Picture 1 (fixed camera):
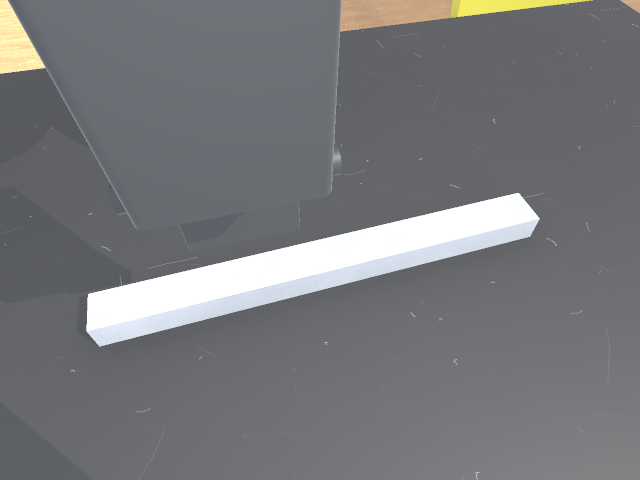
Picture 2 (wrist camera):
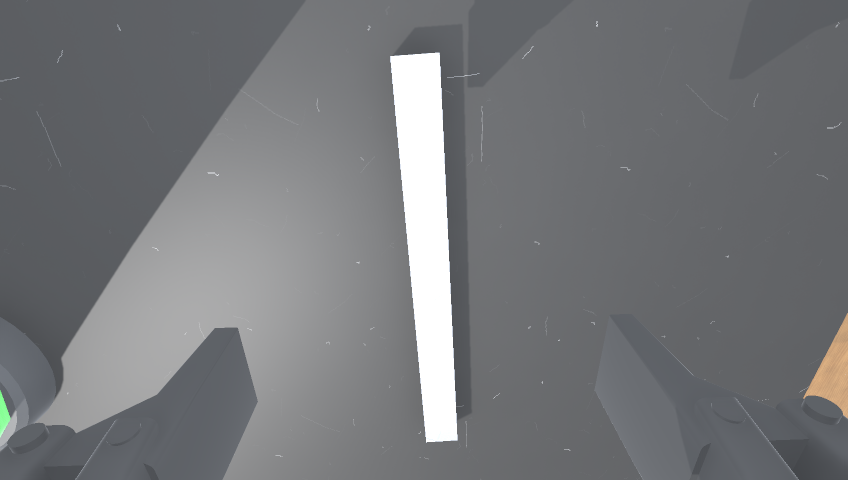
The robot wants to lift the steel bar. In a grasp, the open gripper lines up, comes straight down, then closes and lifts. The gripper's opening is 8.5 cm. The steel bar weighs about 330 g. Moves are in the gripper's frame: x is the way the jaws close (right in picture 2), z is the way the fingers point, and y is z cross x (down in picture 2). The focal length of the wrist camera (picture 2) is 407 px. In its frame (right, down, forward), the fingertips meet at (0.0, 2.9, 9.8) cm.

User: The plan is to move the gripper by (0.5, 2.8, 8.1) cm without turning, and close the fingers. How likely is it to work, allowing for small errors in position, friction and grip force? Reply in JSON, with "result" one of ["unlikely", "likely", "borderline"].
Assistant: {"result": "borderline"}
